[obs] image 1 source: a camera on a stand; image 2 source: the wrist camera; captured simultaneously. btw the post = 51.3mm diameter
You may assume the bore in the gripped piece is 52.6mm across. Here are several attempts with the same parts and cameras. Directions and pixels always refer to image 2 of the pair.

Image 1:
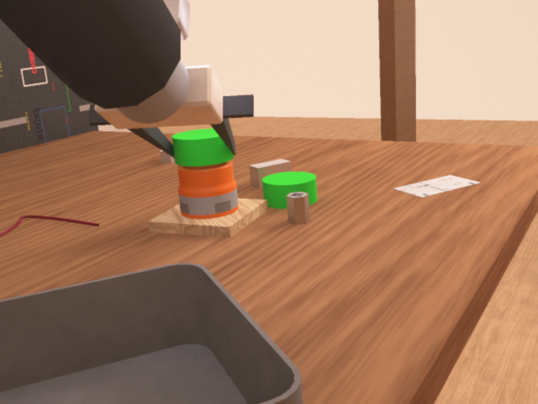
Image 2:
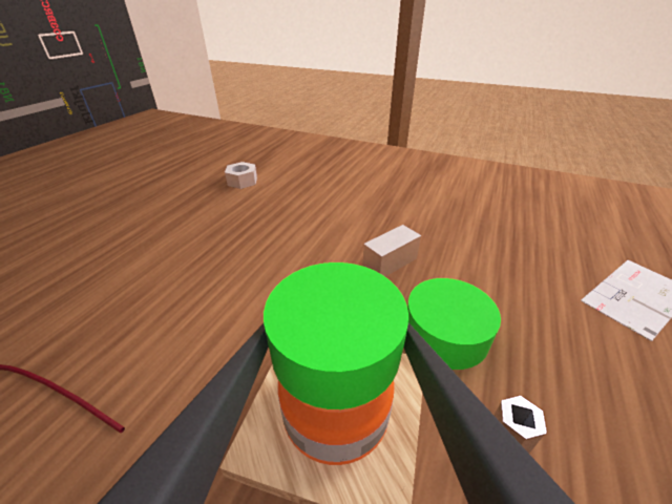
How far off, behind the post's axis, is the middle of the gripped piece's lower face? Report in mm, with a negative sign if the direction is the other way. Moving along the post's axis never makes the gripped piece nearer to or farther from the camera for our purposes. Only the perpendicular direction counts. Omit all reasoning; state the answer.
0.0

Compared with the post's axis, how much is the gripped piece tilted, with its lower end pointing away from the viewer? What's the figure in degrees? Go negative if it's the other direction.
0
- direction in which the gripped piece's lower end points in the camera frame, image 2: [0.00, 0.79, 0.61]
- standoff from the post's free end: 4.3 mm

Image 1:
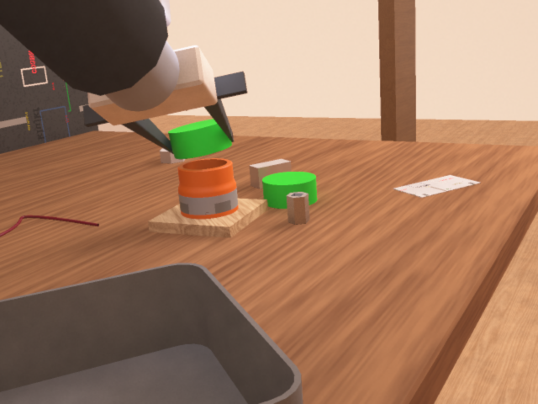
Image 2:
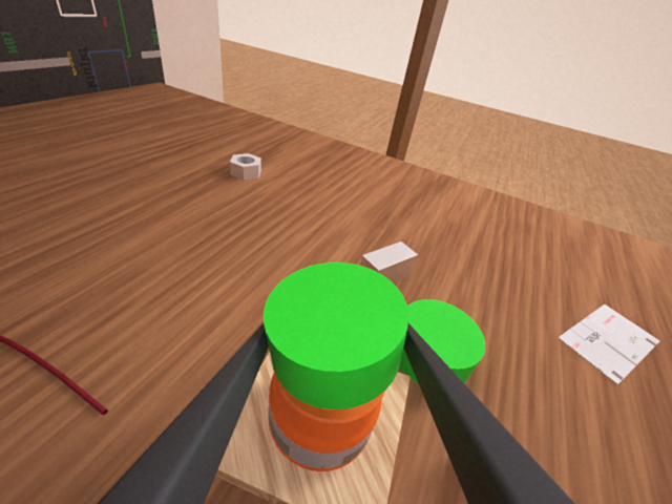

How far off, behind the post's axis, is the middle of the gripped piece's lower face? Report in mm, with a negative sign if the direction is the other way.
0.2
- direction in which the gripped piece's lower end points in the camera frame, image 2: [0.00, 0.79, 0.61]
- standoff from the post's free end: 12.6 mm

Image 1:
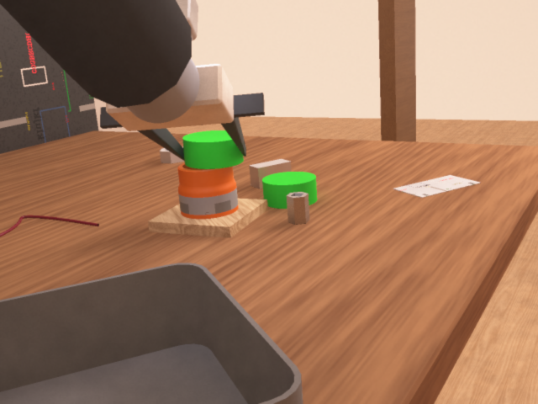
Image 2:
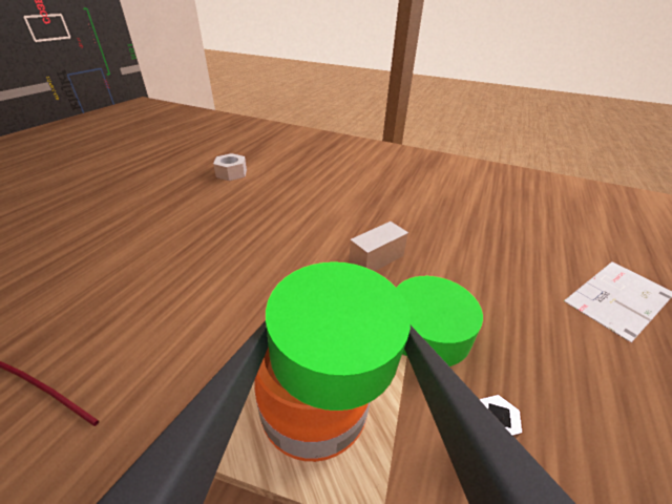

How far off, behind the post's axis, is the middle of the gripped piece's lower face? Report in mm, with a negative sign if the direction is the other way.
0.1

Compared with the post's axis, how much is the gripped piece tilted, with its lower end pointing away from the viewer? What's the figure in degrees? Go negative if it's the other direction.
1
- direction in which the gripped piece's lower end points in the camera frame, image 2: [-0.06, 0.77, 0.64]
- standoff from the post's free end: 1.7 mm

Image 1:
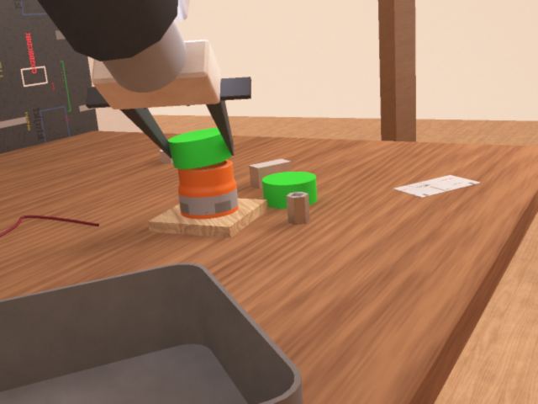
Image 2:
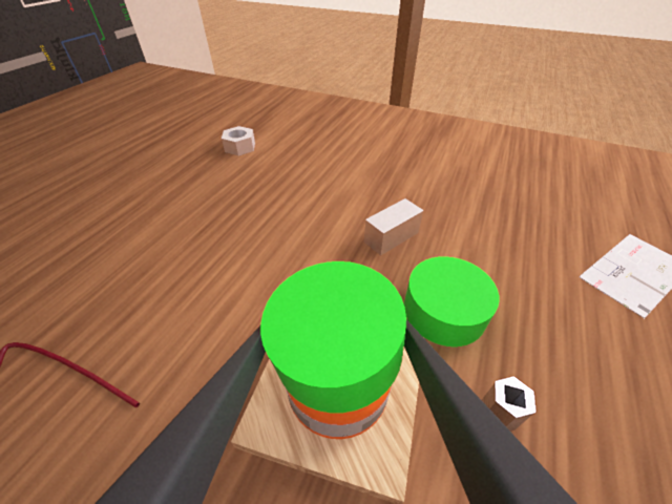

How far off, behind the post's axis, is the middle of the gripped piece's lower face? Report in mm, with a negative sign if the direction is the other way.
-5.1

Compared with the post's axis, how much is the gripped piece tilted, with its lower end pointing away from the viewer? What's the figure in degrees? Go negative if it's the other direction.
1
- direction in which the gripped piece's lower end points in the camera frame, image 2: [0.10, 0.69, 0.72]
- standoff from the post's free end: 4.6 mm
